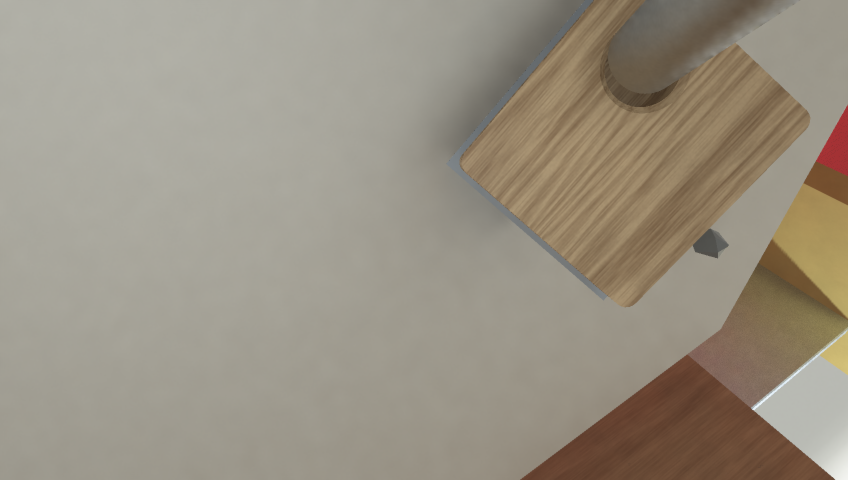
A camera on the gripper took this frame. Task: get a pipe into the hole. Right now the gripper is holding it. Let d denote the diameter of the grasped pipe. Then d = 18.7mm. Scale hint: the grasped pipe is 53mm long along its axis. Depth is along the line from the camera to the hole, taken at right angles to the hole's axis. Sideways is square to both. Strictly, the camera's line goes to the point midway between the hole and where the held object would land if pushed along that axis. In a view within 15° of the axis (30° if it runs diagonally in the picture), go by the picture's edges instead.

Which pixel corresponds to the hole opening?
[645, 66]
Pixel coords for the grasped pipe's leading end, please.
[645, 56]
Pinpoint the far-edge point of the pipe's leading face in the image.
[679, 40]
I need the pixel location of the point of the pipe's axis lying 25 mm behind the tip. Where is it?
[701, 8]
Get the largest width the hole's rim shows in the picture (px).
82 px
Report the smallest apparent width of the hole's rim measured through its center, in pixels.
75 px
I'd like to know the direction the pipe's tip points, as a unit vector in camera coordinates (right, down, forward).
[0.00, 0.00, 1.00]
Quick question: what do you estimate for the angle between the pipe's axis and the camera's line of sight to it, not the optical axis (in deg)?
30°
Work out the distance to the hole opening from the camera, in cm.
15.2 cm
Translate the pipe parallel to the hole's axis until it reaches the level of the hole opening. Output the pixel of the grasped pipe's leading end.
[632, 63]
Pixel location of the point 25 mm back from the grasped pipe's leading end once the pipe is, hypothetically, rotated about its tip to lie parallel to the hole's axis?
[695, 30]
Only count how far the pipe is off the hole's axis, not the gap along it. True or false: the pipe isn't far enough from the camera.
True
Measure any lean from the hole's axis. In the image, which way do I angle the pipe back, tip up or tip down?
Tip up
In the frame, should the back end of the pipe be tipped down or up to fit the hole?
down
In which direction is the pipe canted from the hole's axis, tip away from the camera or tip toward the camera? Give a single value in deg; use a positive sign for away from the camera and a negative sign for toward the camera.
-6
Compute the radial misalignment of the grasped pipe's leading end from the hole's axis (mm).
3.7 mm
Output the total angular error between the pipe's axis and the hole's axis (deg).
10°
